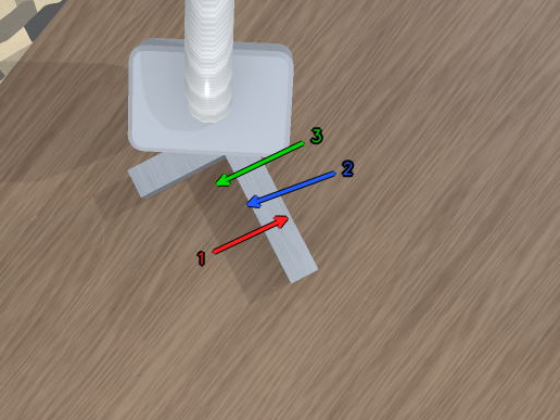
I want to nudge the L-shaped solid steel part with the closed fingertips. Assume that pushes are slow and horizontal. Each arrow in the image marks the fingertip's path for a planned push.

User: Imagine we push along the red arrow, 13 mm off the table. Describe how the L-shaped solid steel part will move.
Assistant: It slides, and turns counterclockwise by about 25° (seen from above).
